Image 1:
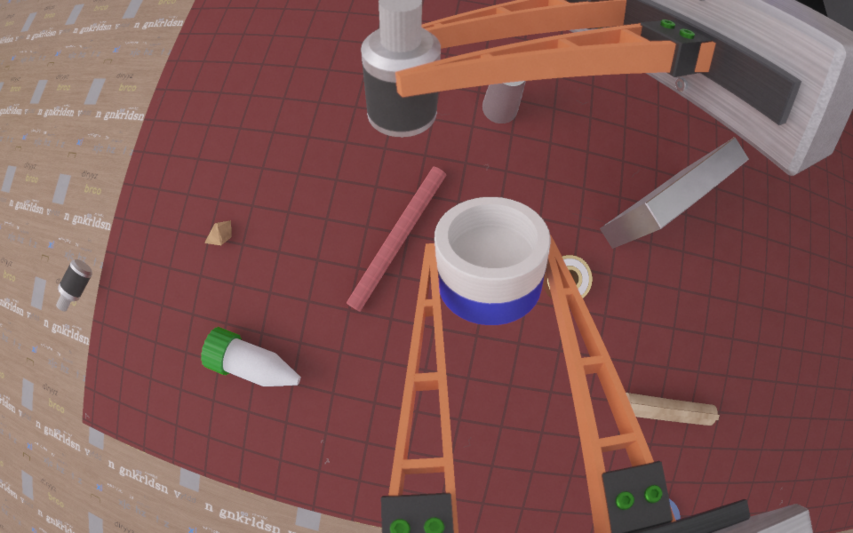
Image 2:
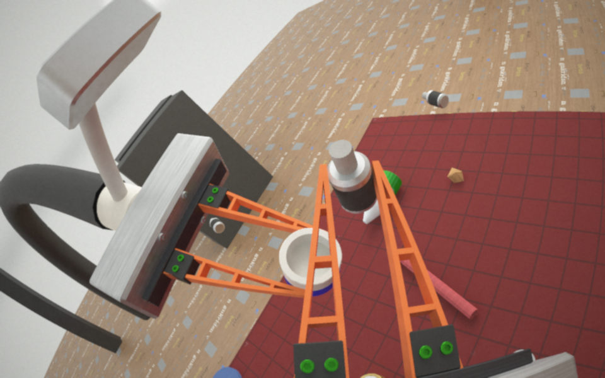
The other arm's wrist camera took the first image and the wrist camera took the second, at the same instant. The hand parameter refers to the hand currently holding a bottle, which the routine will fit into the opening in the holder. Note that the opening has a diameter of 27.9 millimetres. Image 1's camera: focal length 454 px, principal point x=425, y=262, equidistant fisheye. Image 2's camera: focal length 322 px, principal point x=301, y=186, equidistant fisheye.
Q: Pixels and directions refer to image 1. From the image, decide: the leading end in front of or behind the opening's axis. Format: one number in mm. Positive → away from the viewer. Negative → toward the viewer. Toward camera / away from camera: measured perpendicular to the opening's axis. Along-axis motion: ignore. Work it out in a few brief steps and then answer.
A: Image 1: leading end at x=402, y=116, opening at x=492, y=234
Image 2: leading end at x=359, y=198, opening at x=310, y=255
Let g be the gap along the axis, d the offset away from image 1's camera, and s the offset to the right in image 1
s ≈ -25.5 mm
In image 1 it looks 33.4 mm out along the axis: 0.71 g + 0.7 d + 0.09 s = 33.4
In image 2 it looks 27.6 mm across the axis (right is positive): 0.9 d - 0.43 s = 27.6
Solving: g = 32.1 mm, d = 18.5 mm
So: 18.5

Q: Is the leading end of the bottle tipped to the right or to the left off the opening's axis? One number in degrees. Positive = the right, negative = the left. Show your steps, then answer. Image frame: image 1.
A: Leading end at x=402, y=116
30 mm back along its center line: x=400, y=33
If it were straight, that would be at x=390, y=20
The difference has a component of 11.8 px to the right
At about 3.96 px/mm, that's 11.8 / 3.96 = 3.0 mm
Its tail end leans asin(3.0 / 30) = 6° that way, so its leading end points to the left
So: -6

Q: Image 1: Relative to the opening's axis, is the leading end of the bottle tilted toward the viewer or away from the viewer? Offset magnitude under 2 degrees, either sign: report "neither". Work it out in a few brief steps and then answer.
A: If it were straight, the bottle would be seen about 60° from end-on
It's seen about 44° from end-on
Its tail end leans 60 - 44 = 16° toward the viewer, so its leading end points away from the viewer
So: away
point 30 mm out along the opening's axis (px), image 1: x=496, y=153
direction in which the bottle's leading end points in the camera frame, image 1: [-0.03, 0.44, 0.90]
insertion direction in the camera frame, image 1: [0.07, 0.66, 0.75]
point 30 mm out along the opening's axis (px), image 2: x=308, y=231
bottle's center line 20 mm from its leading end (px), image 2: x=350, y=175
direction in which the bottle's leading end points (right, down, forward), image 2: [0.34, 0.54, 0.77]
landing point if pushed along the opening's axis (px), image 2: x=354, y=227
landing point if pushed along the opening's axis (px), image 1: x=412, y=198

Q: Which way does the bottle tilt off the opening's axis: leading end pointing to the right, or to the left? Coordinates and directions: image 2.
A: right

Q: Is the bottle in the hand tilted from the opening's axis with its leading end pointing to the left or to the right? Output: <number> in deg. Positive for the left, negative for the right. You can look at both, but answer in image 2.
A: -16
